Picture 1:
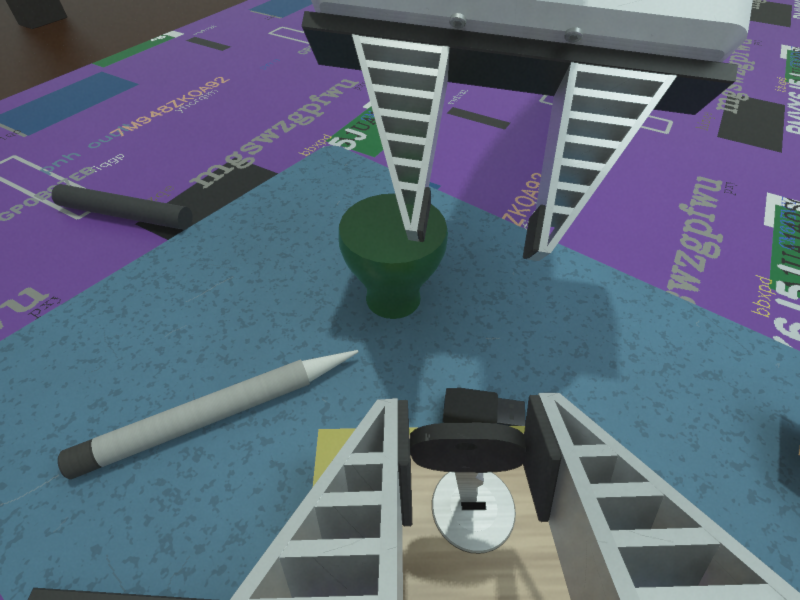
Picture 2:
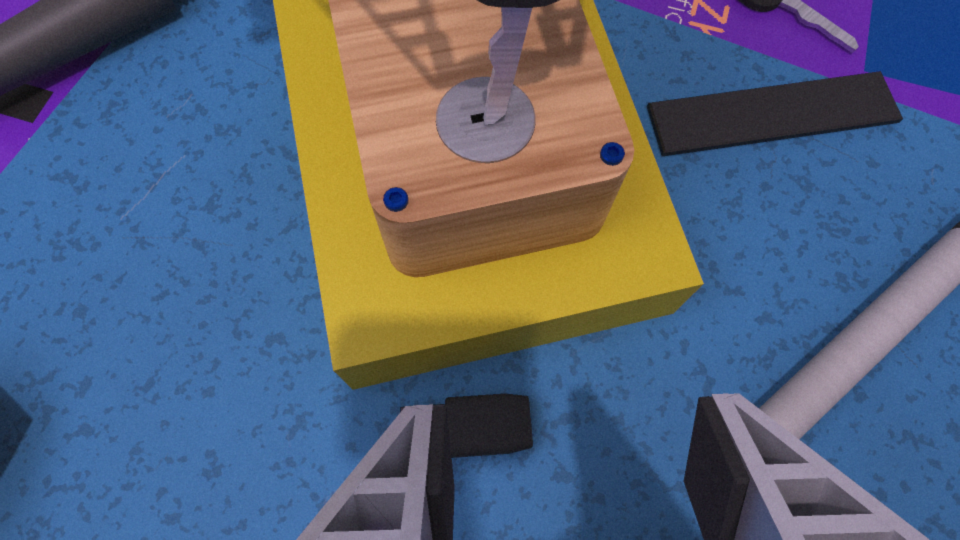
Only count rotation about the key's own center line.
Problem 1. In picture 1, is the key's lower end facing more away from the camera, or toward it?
away
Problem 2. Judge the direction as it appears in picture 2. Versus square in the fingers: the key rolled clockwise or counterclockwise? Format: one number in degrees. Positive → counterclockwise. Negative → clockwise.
-4
